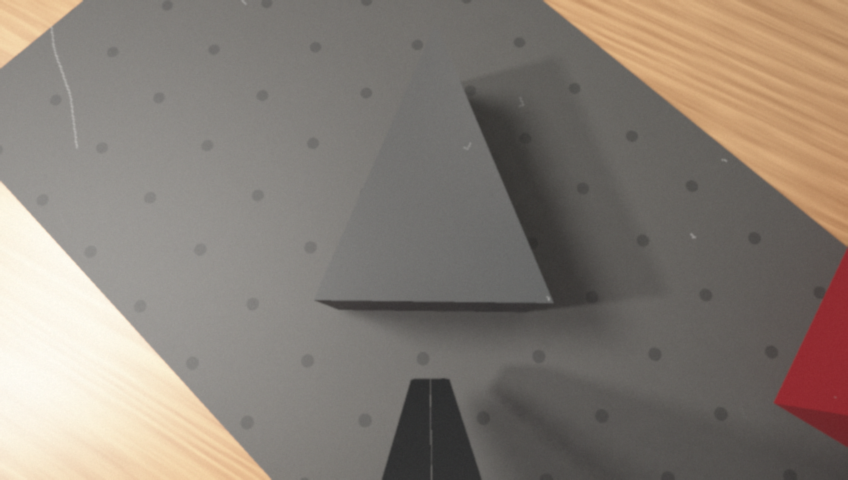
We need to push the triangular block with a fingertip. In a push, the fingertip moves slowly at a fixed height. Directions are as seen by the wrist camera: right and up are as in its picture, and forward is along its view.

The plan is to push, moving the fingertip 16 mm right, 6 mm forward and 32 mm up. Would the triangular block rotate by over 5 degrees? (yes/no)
yes
